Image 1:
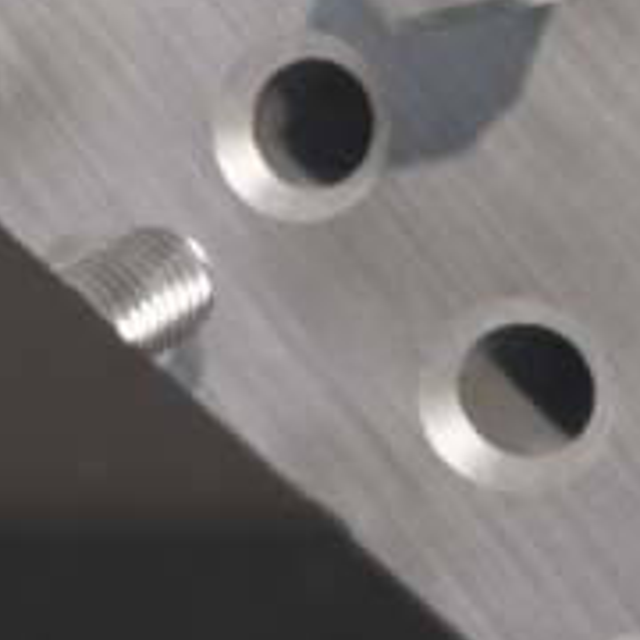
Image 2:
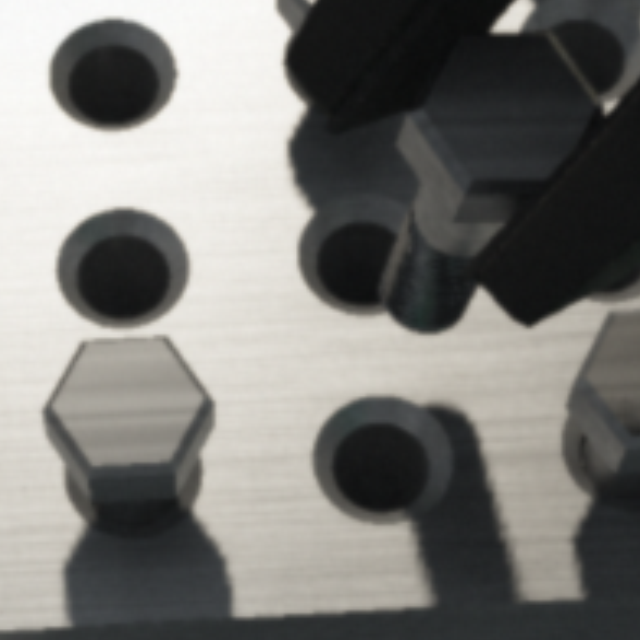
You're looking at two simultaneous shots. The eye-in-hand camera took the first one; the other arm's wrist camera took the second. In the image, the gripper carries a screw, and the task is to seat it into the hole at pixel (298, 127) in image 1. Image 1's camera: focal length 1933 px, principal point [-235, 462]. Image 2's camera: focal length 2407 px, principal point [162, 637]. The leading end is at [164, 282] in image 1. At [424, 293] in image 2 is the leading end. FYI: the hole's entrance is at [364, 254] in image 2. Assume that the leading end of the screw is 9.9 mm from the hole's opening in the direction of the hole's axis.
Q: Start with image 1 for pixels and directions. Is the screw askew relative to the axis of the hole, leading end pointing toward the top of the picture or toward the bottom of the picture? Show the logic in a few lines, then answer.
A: Leading end at [164, 282]
10 mm back along its center line: [76, 327]
If it were straight, that would be at [80, 308]
The difference has a component of 18.3 px toward the bottom of the picture
At about 16.58 px/mm, that's 18.3 / 16.58 = 1.1 mm
Its rear end leans asin(1.1 / 10) = 6° that way, so its leading end points toward the top of the picture
Final answer: Up
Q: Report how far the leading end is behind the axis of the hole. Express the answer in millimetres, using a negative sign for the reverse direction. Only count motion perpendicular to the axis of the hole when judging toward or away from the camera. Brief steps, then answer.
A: Image 1: leading end at [164, 282], hole at [298, 127]
Image 2: leading end at [424, 293], hole at [364, 254]
Let g be the gap along the axis, d the offset away from image 1's camera, and s the offset downward in image 1
s ≈ 7.4 mm
In image 1 it looks 9.7 mm out along the axis: 0.45 g + 0.89 d - 0.06 s = 9.7
In image 2 it looks -2.6 mm out along the axis: 0.47 g - 0.85 d - 0.23 s = -2.6
Solving: g = 9.8 mm, d = 6.5 mm
Final answer: 6.5
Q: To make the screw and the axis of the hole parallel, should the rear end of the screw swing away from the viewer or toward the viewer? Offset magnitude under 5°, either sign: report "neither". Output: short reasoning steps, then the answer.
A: Leading end at [164, 282]
10 mm back along its center line: [76, 327]
If it were straight, that would be at [80, 308]
The difference has a component of 8.4 px away from the viewer
At about 13.97 px/mm, that's 8.4 / 13.97 = 0.6 mm
Its rear end leans asin(0.6 / 10) = 3° that way, so its leading end points toward the viewer
Final answer: neither
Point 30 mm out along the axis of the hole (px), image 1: [43, 182]
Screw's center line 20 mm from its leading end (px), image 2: [467, 199]
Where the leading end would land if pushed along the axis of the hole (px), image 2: [415, 343]
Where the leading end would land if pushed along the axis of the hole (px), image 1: [239, 259]
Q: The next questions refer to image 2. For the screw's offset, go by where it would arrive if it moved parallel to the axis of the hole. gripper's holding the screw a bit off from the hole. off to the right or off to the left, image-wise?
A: to the right
